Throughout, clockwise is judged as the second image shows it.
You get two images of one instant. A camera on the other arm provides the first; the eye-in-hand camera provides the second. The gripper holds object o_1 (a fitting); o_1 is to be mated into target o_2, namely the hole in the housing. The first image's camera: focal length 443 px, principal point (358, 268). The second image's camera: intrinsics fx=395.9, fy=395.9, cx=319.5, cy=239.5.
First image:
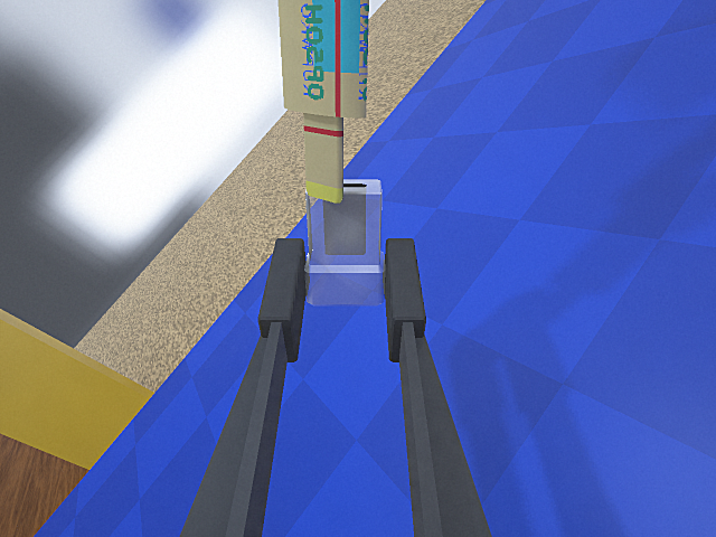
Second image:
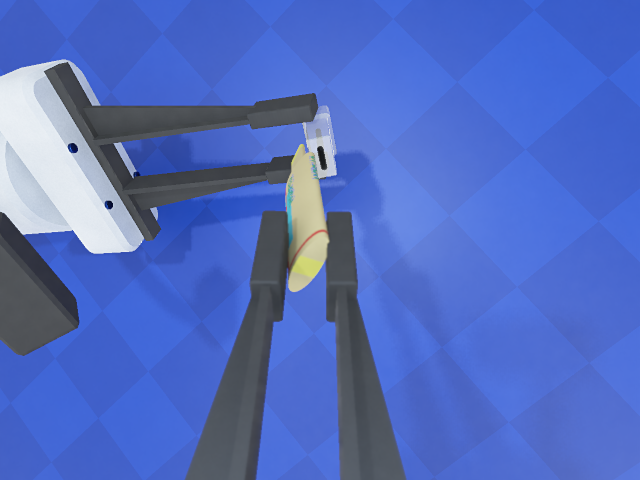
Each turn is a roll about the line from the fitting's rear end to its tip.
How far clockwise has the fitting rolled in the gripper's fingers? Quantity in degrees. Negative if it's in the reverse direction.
26
